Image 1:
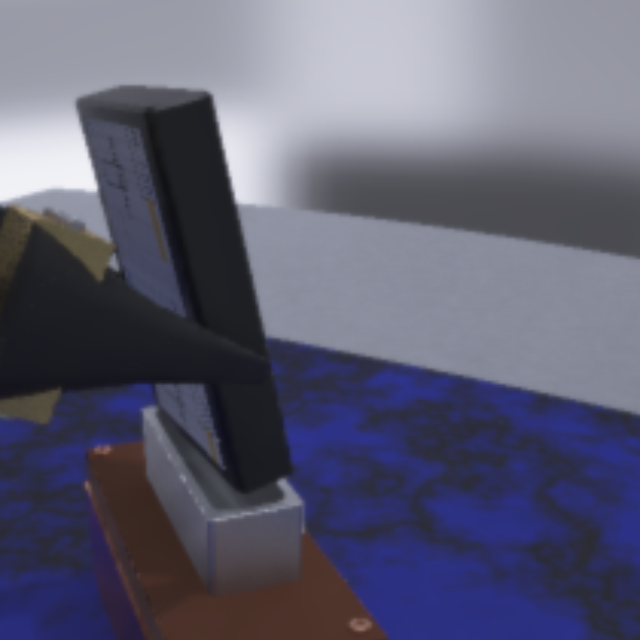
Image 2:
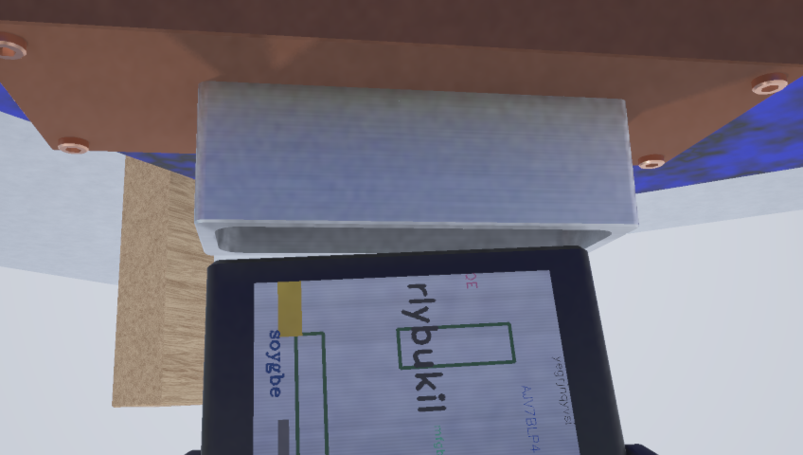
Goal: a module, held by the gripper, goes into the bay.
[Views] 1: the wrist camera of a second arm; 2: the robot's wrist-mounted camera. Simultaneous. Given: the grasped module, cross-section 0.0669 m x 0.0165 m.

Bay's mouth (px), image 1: (214, 450)
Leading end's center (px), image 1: (220, 439)
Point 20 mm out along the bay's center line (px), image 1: (211, 386)
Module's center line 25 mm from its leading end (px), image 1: (200, 361)
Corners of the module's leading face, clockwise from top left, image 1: (160, 410), (201, 394), (291, 475), (243, 495)
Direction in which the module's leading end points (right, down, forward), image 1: [0.20, 0.85, 0.48]
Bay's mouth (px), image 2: (415, 241)
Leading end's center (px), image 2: (399, 267)
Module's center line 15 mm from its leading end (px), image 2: (405, 347)
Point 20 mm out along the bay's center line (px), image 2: (419, 352)
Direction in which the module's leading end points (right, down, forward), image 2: [-0.08, -0.91, 0.41]
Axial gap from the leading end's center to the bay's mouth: 4.6 mm
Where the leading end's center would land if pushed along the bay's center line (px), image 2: (398, 243)
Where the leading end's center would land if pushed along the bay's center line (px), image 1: (220, 454)
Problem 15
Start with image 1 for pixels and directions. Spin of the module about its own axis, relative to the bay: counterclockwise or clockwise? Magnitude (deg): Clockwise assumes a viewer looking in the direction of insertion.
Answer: 5.5 degrees counterclockwise
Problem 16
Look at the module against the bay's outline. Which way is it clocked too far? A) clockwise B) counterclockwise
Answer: B
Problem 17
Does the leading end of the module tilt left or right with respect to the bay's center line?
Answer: Right
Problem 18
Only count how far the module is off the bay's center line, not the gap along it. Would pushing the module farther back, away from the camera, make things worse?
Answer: No
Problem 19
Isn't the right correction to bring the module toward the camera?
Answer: No
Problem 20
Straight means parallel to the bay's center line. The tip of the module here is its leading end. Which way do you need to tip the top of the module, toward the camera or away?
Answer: away
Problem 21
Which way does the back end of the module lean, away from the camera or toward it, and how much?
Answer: Toward the camera, 2.7 degrees.
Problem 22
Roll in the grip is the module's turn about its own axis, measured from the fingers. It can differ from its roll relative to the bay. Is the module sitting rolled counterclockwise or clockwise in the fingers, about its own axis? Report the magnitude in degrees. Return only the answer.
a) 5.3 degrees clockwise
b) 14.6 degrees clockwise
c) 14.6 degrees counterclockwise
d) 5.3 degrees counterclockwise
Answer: a
